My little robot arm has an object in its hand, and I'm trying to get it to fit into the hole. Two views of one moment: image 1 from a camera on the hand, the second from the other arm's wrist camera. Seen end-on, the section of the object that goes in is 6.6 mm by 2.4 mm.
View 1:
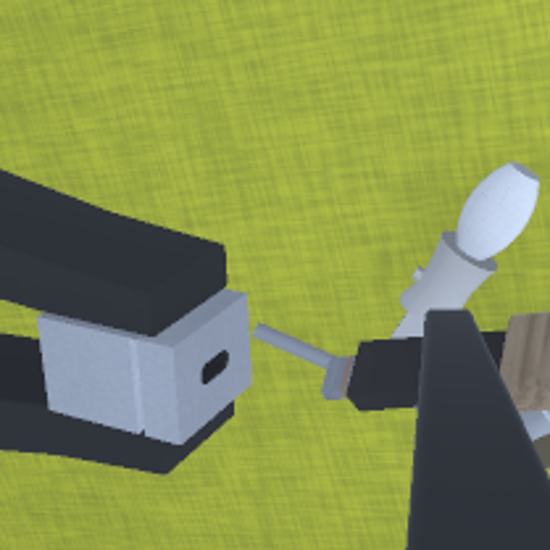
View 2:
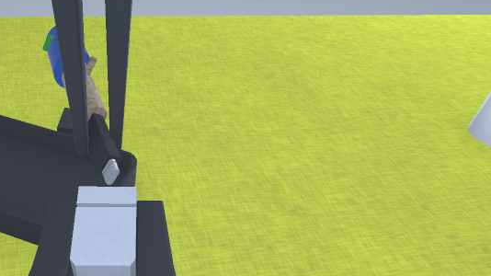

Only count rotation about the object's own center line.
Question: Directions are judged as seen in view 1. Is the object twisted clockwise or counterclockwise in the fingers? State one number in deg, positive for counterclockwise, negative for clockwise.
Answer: 31
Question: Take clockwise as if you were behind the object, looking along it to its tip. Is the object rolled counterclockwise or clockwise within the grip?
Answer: Counterclockwise
